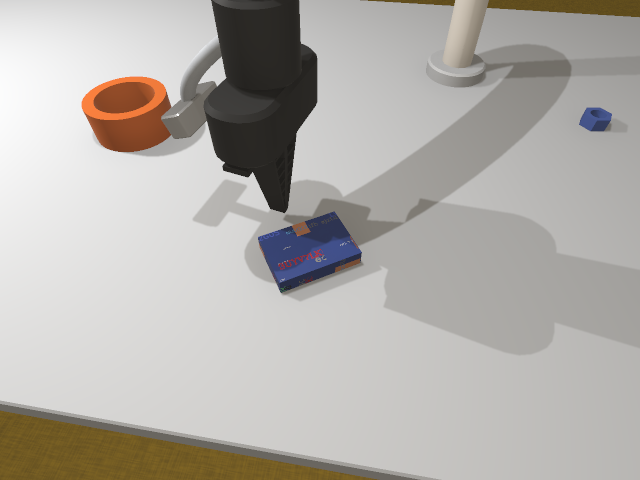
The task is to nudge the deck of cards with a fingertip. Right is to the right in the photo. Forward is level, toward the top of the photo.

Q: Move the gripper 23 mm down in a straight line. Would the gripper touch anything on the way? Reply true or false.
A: true
